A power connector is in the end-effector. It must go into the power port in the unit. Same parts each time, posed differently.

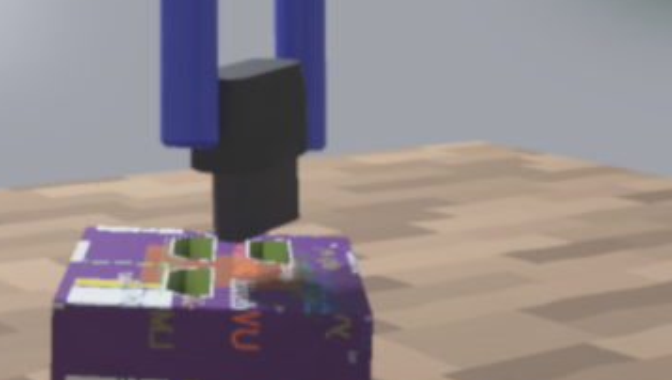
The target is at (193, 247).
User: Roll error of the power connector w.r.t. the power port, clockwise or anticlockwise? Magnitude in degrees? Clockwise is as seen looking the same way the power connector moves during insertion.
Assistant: 34 deg clockwise
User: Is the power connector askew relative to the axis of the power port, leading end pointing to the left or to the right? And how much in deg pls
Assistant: 3 deg right
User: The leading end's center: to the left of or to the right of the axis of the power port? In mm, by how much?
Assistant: 13.0 mm right
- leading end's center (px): (252, 229)
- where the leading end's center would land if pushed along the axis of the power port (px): (251, 273)
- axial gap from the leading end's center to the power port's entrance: 9.7 mm

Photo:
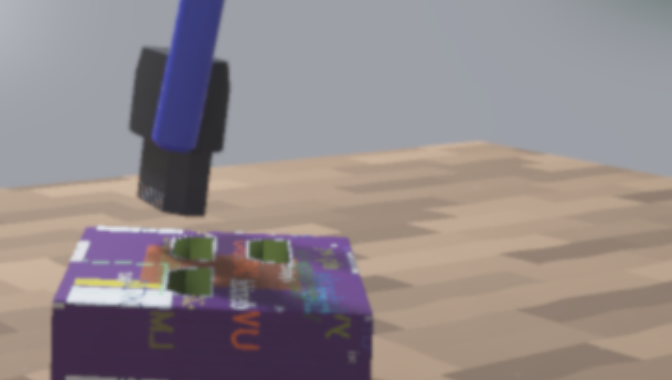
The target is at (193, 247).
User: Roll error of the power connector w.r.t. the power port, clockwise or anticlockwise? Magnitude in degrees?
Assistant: 24 deg anticlockwise
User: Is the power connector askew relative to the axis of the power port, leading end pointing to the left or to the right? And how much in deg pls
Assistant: 5 deg left
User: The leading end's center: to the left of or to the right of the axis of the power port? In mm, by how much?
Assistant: 6.3 mm left
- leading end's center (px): (167, 205)
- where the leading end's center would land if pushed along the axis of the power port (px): (165, 248)
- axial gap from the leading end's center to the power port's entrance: 9.9 mm

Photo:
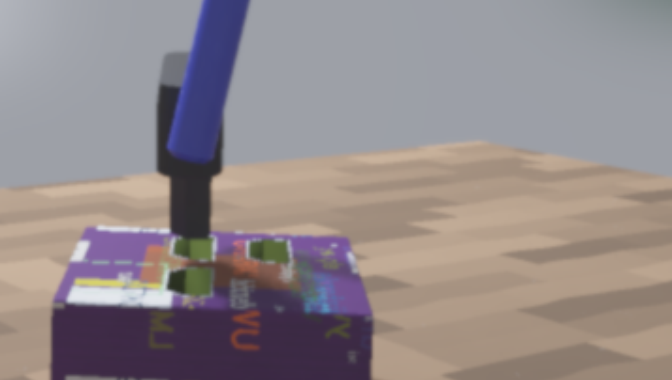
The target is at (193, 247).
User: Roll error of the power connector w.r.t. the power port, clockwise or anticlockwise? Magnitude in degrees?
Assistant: 0 deg
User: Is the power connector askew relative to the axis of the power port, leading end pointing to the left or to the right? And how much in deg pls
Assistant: 2 deg right
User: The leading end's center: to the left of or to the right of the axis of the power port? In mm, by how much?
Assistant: 0.7 mm left
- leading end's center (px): (191, 219)
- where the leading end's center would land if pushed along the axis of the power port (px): (190, 258)
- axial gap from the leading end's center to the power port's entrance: 8.8 mm

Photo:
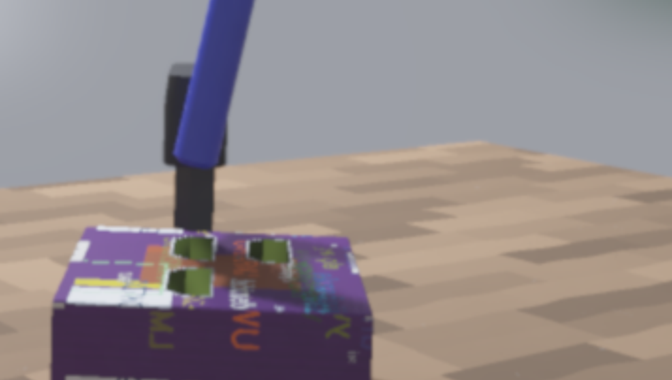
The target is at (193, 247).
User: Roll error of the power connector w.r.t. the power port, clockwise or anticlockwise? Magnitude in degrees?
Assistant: 0 deg
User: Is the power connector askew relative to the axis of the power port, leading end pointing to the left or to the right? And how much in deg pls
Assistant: 0 deg
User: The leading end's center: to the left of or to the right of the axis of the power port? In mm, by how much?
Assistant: 0.0 mm
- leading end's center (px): (194, 221)
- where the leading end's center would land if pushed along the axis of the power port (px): (193, 247)
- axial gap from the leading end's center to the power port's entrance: 6.1 mm

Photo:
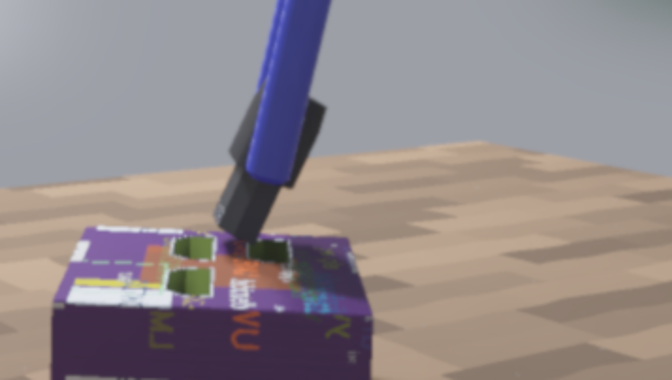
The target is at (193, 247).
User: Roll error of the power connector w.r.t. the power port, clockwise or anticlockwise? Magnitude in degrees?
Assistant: 5 deg anticlockwise
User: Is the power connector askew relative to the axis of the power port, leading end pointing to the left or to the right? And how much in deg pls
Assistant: 23 deg left
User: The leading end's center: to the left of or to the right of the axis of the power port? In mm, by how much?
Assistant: 8.7 mm right
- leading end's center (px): (231, 229)
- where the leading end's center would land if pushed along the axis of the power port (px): (231, 246)
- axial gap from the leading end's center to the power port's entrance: 4.1 mm

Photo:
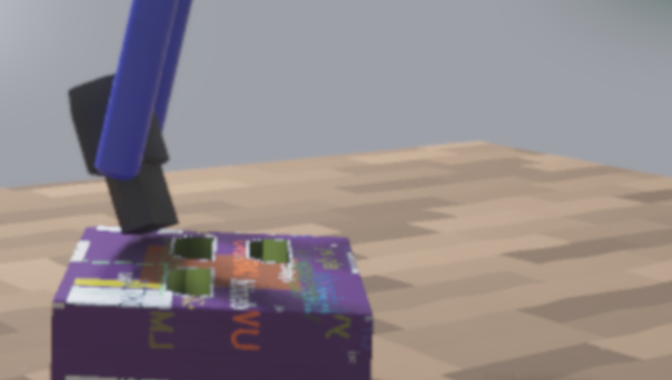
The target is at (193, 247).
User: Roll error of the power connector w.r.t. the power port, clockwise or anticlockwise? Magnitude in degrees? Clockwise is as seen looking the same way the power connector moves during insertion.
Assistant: 10 deg clockwise
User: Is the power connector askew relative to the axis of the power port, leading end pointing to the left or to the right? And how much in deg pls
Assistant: 19 deg right
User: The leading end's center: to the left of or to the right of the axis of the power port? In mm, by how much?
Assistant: 10.2 mm left
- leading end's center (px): (149, 229)
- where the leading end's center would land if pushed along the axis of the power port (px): (149, 245)
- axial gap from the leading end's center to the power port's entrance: 3.7 mm

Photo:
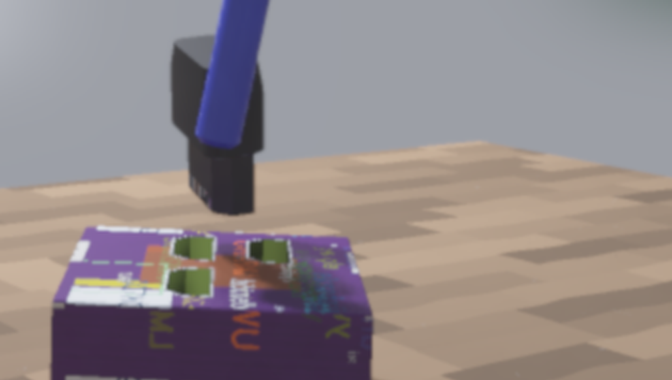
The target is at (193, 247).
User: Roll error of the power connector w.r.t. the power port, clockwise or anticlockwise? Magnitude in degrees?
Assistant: 20 deg anticlockwise
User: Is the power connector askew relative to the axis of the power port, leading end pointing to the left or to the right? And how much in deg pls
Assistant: 3 deg right
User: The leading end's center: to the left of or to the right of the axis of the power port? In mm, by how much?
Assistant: 5.5 mm right
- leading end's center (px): (218, 198)
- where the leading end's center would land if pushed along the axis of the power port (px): (217, 248)
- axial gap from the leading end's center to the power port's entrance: 11.7 mm

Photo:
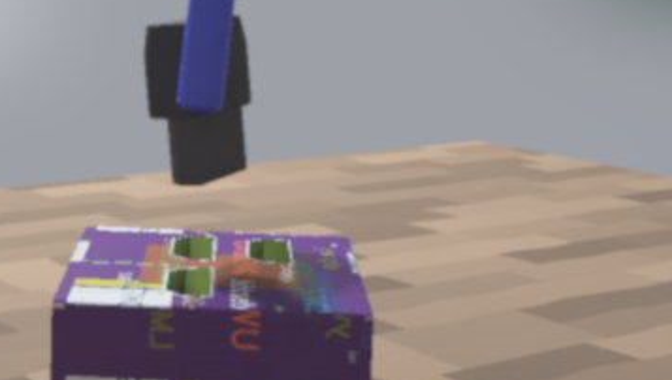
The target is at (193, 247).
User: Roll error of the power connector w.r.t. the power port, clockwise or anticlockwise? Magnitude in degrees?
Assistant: 24 deg clockwise
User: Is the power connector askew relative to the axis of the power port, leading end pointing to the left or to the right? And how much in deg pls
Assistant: 6 deg right
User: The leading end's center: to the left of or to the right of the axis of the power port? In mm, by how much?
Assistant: 2.7 mm right
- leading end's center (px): (207, 177)
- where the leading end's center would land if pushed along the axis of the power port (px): (204, 259)
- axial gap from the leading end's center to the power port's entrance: 18.4 mm
